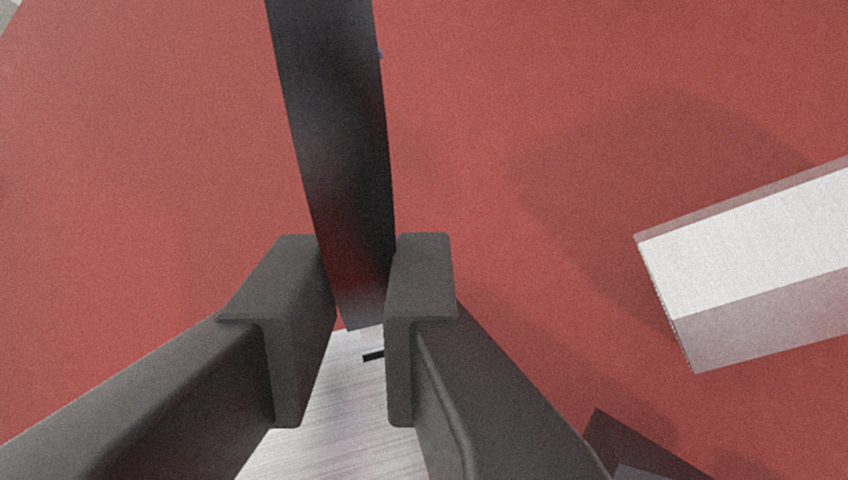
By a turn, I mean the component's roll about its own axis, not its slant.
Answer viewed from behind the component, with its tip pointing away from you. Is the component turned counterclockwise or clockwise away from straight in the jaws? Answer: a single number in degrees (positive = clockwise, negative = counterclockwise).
-16

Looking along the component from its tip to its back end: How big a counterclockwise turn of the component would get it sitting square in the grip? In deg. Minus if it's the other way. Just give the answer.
16
